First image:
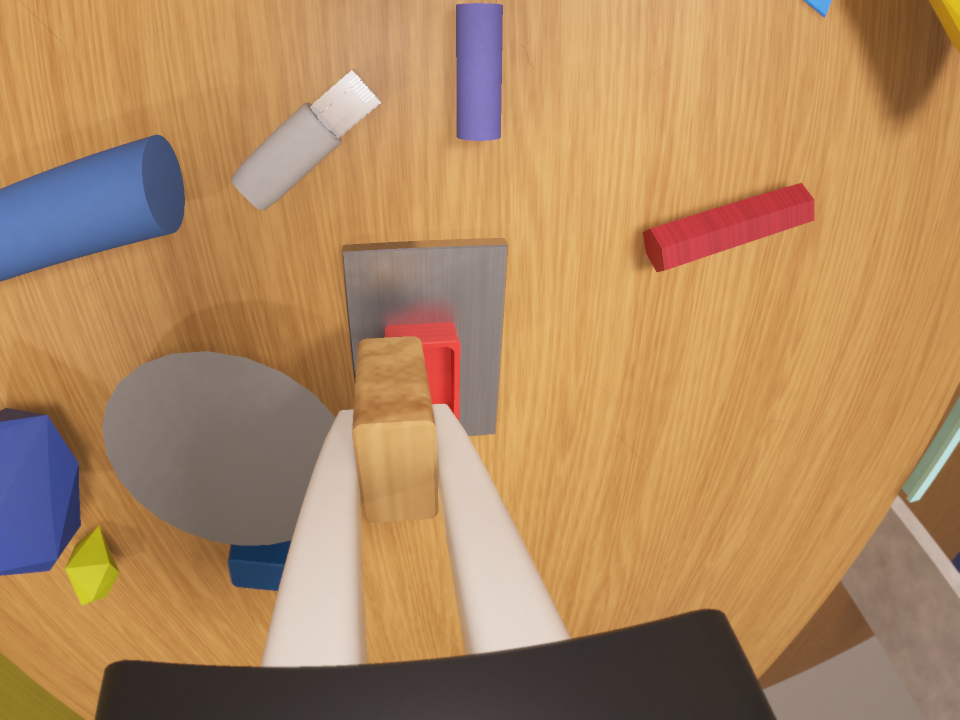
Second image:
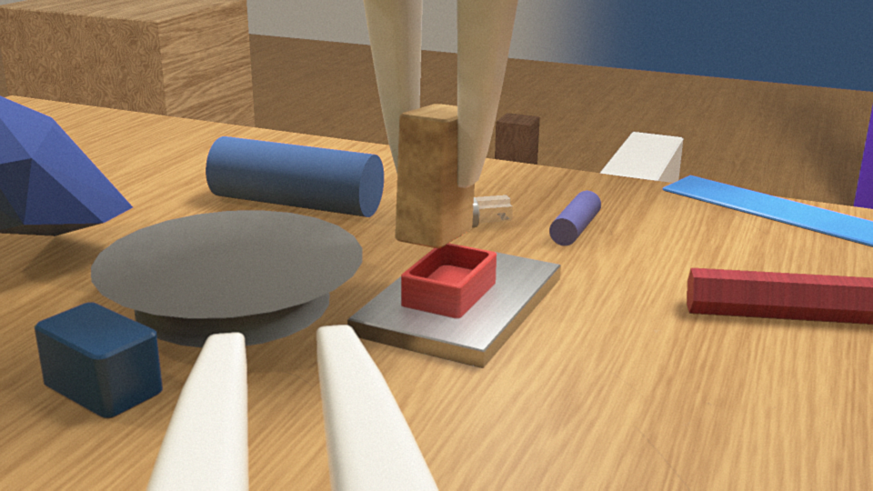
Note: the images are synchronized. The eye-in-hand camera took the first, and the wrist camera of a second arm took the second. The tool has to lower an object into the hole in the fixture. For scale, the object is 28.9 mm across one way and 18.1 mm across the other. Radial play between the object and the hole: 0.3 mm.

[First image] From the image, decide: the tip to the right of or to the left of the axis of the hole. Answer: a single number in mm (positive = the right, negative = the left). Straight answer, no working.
-9.5
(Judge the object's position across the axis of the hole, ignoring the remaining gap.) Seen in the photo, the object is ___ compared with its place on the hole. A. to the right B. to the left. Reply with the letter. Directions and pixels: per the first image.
B
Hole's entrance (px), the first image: (424, 388)
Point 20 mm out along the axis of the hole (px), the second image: (450, 208)
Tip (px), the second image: (434, 235)
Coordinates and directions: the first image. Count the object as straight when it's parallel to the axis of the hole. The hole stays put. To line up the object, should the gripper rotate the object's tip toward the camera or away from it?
Rotate the tip 6° toward the camera.
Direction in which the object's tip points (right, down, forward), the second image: [-0.05, 0.95, 0.30]
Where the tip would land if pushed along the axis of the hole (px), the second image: (434, 250)
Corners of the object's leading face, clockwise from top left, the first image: (360, 340), (418, 337), (421, 418), (367, 421)
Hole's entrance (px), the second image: (450, 263)
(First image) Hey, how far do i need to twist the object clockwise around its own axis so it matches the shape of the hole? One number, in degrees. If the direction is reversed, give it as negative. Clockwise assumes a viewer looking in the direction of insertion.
0
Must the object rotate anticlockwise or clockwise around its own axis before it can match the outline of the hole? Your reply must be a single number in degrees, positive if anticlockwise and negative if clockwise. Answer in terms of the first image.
0
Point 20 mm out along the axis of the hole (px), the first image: (430, 430)
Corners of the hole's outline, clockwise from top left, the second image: (406, 274), (443, 243), (491, 252), (457, 284)
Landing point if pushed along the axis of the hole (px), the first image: (391, 370)
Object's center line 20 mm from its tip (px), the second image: (436, 180)
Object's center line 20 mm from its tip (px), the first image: (394, 418)
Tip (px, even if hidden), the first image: (391, 381)
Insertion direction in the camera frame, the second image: [-0.01, 0.92, 0.39]
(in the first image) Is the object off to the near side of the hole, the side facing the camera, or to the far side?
near
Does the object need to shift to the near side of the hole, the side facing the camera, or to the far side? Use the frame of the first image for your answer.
far
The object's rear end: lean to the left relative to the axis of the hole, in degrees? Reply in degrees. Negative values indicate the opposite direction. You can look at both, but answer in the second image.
-2
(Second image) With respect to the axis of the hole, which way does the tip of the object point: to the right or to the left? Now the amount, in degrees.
Left, 2°
